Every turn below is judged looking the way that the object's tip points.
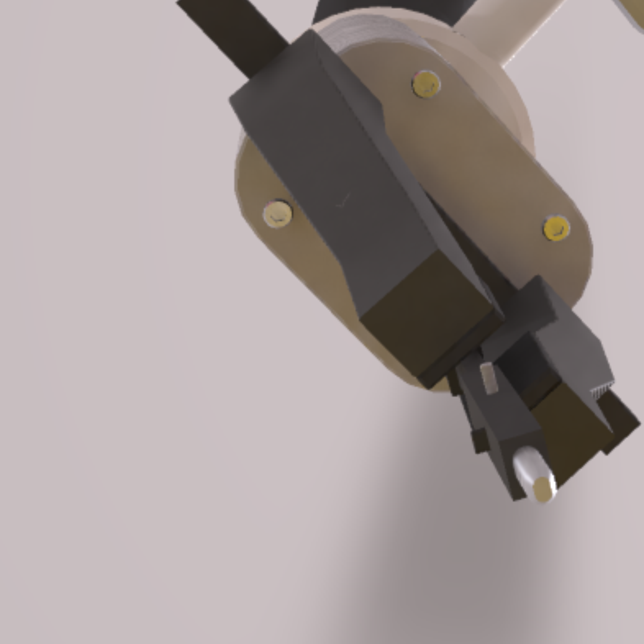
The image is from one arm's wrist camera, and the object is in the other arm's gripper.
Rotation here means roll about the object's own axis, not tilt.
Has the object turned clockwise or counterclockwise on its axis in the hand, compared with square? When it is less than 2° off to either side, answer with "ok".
Counterclockwise

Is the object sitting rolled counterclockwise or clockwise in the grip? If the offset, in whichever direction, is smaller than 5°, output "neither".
Counterclockwise
